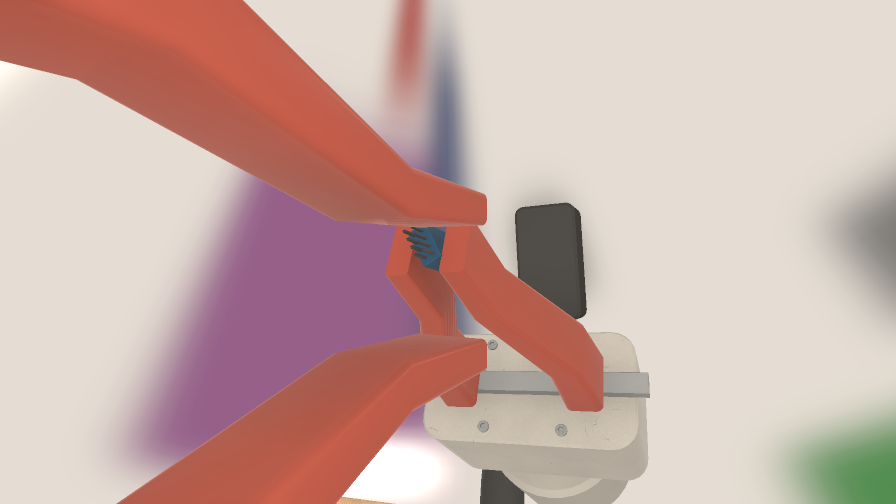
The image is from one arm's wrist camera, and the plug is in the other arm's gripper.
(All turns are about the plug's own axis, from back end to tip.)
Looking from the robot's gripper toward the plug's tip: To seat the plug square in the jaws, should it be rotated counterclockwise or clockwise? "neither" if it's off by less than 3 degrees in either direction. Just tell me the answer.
counterclockwise

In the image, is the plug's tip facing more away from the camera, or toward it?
toward

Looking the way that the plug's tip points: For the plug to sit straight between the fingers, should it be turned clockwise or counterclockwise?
counterclockwise

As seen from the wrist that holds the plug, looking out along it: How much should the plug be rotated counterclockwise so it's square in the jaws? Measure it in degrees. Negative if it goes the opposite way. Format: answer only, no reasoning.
27

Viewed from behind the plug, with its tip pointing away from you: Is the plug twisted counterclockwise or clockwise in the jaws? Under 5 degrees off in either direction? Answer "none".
clockwise
